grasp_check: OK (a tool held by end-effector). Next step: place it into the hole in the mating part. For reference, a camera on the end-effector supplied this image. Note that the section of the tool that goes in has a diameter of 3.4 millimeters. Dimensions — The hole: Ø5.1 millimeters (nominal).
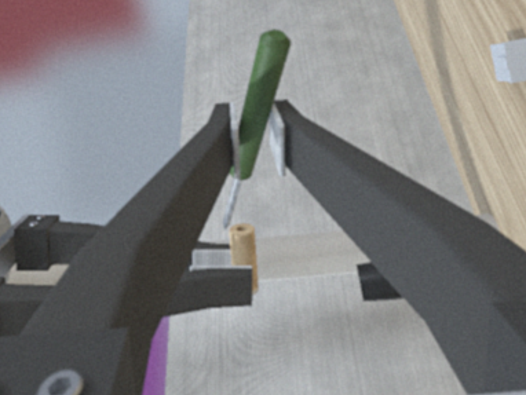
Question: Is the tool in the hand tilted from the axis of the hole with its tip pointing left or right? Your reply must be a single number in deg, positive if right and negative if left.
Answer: -11

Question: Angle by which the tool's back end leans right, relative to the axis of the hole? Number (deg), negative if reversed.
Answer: 11

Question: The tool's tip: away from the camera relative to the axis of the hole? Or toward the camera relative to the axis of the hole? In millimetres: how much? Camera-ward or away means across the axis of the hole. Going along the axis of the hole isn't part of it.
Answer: toward, 12.8 mm

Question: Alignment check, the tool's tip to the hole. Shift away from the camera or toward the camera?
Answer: away

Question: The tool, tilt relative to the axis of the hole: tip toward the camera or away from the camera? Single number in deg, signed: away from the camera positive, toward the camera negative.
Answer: 33

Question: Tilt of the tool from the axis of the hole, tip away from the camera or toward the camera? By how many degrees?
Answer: away, 33°

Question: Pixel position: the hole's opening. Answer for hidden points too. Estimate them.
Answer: (241, 228)

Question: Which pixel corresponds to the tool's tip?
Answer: (224, 229)

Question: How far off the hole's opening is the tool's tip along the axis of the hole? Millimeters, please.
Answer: 6.8 mm

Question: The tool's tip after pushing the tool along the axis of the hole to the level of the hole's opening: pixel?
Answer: (225, 244)

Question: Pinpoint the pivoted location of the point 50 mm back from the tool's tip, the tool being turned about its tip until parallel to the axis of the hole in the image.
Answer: (215, 115)
